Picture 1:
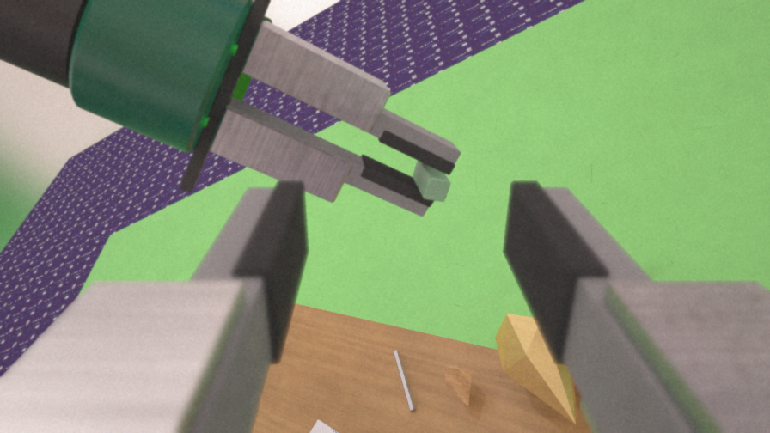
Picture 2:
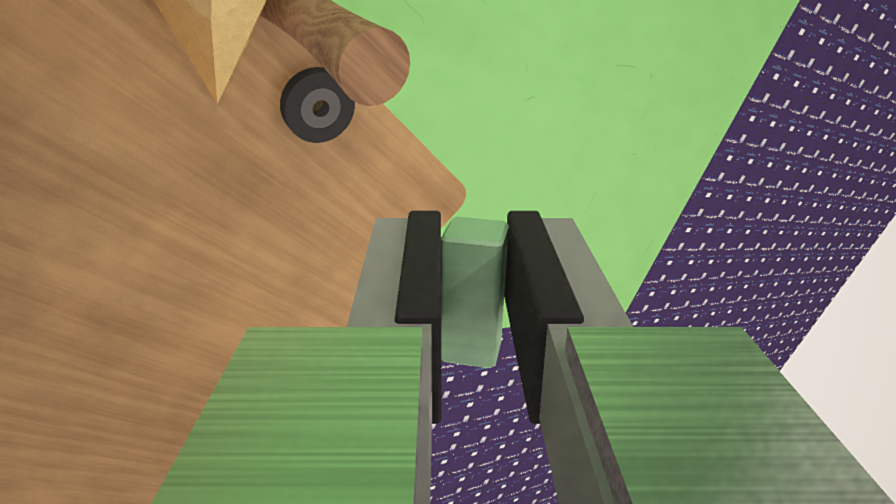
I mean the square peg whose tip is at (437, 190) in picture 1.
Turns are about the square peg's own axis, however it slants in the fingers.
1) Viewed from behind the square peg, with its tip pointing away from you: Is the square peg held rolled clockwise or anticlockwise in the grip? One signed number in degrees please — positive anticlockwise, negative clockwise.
-13
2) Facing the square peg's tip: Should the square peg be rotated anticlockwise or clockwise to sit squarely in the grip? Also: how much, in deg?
13° clockwise
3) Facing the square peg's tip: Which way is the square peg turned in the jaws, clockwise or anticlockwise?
anticlockwise
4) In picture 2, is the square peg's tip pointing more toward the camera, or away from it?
away
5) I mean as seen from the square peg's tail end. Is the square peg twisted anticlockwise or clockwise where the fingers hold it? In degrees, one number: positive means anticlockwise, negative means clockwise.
-13
